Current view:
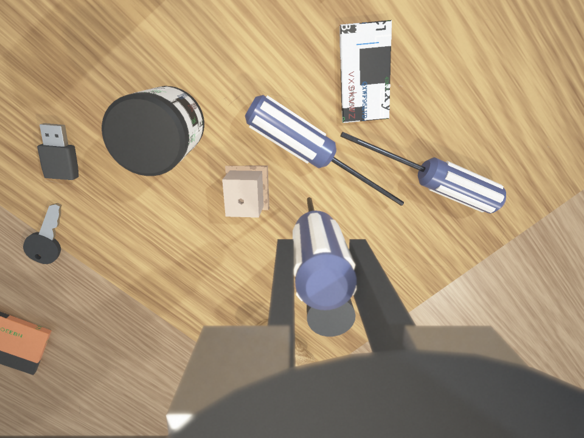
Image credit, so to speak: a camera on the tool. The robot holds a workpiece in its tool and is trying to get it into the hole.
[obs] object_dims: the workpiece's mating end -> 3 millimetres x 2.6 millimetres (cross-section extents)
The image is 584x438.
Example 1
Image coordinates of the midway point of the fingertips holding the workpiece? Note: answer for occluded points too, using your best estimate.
(320, 258)
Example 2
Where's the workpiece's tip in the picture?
(309, 199)
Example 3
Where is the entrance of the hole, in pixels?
(240, 201)
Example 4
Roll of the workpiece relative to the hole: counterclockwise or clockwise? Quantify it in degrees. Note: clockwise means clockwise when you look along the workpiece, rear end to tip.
Unclear from this view: somewhere between 17° clockwise and 33° counterclockwise. A closer look or another angle would help.
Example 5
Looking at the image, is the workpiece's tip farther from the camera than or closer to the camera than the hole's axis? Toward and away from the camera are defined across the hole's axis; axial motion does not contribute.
closer
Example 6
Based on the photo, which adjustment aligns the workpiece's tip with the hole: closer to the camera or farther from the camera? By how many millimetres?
15.9 mm farther
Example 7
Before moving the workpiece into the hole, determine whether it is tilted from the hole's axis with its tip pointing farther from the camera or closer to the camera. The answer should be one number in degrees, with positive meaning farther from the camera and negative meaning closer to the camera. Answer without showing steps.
+9
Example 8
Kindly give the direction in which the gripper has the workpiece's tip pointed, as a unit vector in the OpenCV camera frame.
[0.00, -0.28, 0.96]
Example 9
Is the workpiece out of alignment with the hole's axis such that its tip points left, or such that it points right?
left
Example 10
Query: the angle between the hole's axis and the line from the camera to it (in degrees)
25
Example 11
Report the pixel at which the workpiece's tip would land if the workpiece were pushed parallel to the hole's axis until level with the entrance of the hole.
(309, 199)
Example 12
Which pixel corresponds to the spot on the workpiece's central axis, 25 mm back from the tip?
(311, 210)
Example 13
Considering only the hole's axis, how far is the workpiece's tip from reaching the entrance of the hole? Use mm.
0.3 mm
